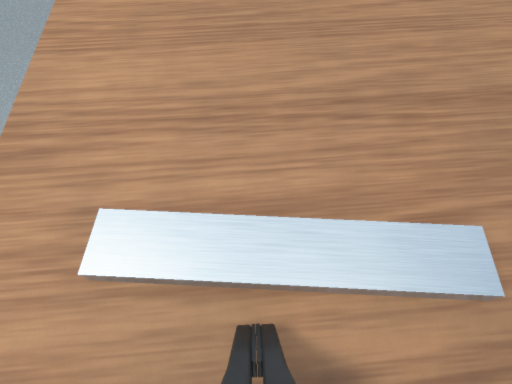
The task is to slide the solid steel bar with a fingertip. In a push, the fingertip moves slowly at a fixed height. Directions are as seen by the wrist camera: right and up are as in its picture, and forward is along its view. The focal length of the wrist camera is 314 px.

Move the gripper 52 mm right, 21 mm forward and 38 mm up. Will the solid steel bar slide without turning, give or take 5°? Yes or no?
No

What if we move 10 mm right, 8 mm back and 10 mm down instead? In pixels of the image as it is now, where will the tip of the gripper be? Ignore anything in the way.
[278, 361]

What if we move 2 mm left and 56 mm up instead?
[251, 208]

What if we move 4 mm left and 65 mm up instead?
[247, 188]

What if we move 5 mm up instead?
[255, 320]

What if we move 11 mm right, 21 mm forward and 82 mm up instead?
[276, 158]
